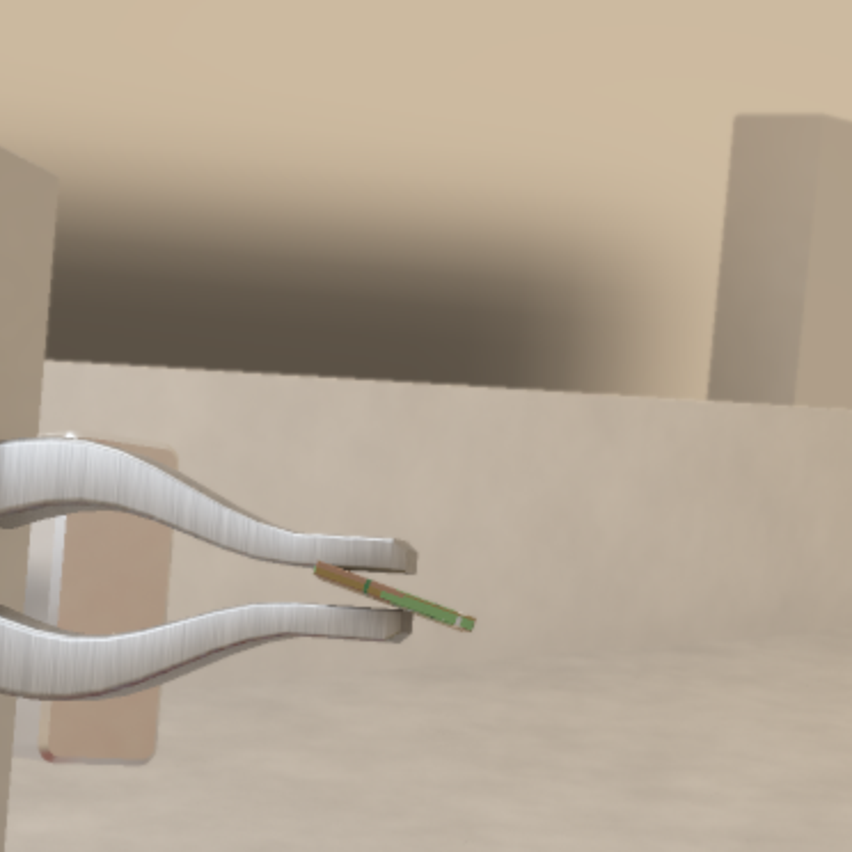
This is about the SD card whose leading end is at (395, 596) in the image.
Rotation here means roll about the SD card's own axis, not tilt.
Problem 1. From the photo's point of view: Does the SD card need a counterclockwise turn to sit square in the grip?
yes
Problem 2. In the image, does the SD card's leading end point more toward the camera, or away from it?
toward
